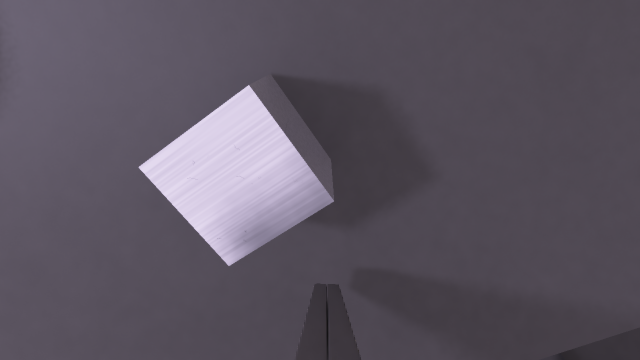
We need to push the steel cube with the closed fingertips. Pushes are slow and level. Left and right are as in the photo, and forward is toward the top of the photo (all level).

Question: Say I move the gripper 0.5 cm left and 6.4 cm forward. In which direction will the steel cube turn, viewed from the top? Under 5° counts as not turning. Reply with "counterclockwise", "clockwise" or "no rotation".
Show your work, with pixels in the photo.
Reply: The push goes from (326, 292) to (312, 143).
In the photo, it goes mostly up.
The center of mass is at (251, 162). Projected to the push's height, it's at (253, 158).
The push's line passes right of the center of mass.
Pushing up, right of the center of mass, turns it counterclockwise.
Answer: counterclockwise

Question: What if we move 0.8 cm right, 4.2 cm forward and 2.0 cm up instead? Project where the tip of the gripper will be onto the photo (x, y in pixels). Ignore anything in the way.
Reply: (353, 224)

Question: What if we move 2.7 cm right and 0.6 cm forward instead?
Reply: (391, 279)
